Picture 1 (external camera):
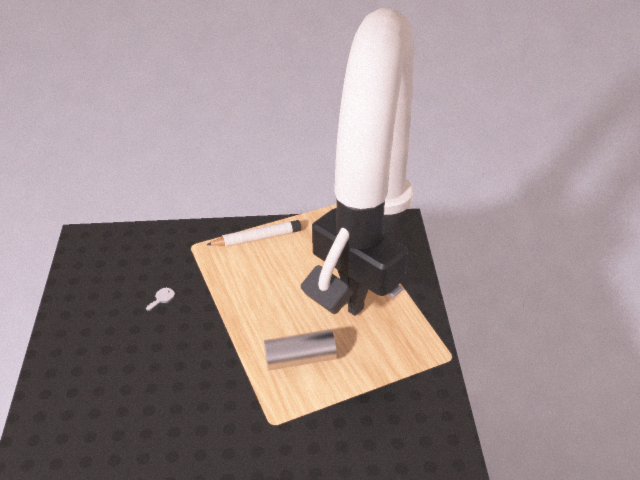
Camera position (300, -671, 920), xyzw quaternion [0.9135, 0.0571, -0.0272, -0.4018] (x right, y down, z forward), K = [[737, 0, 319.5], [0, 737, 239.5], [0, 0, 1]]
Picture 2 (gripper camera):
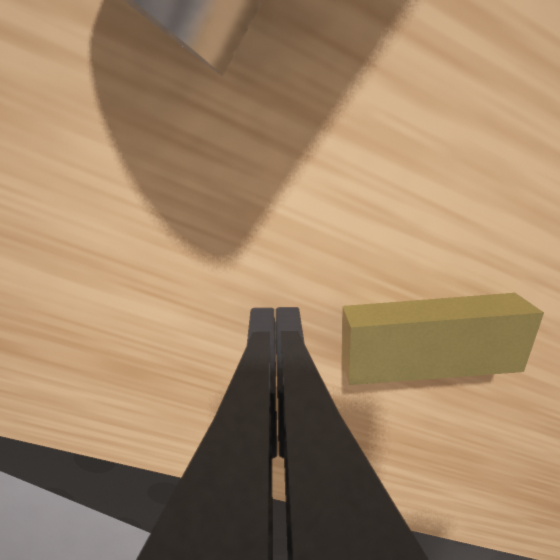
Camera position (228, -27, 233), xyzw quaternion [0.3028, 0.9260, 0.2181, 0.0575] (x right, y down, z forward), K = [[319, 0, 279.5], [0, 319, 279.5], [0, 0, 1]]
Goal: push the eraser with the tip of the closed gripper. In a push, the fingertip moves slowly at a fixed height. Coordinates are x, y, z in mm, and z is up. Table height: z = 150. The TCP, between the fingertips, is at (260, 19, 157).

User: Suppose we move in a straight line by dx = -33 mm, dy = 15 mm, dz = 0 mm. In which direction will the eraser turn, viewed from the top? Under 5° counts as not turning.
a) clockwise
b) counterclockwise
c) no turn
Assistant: a

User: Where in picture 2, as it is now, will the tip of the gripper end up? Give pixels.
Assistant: (400, 313)

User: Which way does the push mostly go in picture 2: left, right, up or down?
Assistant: right

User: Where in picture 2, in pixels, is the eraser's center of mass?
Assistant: (432, 338)
